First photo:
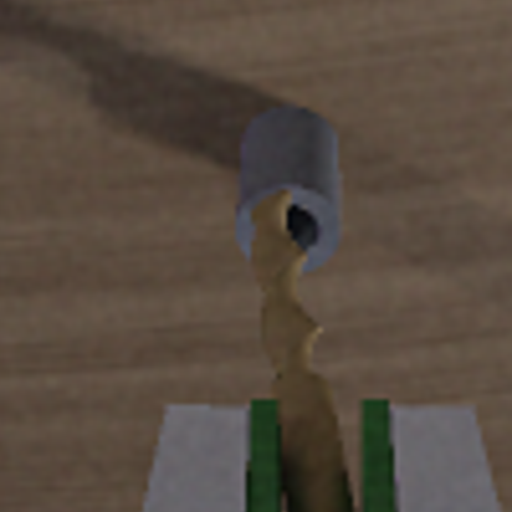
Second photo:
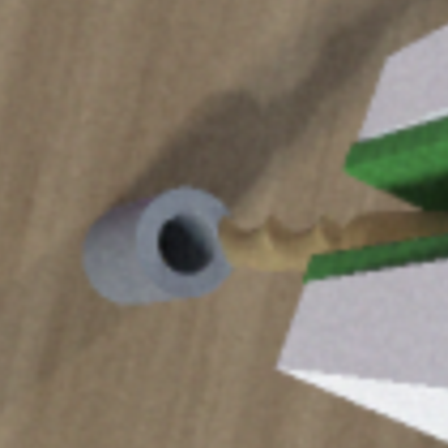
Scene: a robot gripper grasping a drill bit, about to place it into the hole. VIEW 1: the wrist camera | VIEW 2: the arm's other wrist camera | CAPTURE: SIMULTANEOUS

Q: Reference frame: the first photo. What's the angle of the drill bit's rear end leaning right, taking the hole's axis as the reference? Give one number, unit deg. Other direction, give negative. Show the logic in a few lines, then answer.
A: Leading end at (271, 206)
50 mm back along its center line: (315, 485)
If it were straight, that would be at (260, 484)
The difference has a component of 55.0 px right
At about 12.26 px/mm, that's 55.0 / 12.26 = 4.5 mm
Its rear end leans asin(4.5 / 50) = 5° that way, so its leading end points left
So: +5

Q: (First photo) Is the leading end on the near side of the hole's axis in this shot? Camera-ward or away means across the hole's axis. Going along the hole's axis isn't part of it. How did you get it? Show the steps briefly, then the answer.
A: The first photo: leading end at (271, 206), hole at (288, 230)
The second photo: leading end at (231, 241), hole at (187, 242)
Let g be the gap along the axis, d the offset away from the first photo's camera, and s the offset to the right in the first photo
s ≈ -1.8 mm
In the first photo it looks -2.6 mm out along the axis: 0.49 g + 0.87 d + 0.01 s = -2.6
In the second photo it looks 4.4 mm out along the axis: 0.34 g - 0.76 d - 0.56 s = 4.4
Solving: g = 1.5 mm, d = -3.8 mm
So: yes
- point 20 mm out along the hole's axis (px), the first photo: (285, 327)
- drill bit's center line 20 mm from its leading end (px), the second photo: (300, 243)
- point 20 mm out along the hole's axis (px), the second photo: (259, 227)
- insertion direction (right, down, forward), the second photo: [-0.34, 0.02, 0.94]
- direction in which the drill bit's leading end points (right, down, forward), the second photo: [-0.30, -0.06, 0.95]
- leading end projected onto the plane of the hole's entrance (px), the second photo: (225, 242)
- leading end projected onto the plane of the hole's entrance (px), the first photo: (271, 199)
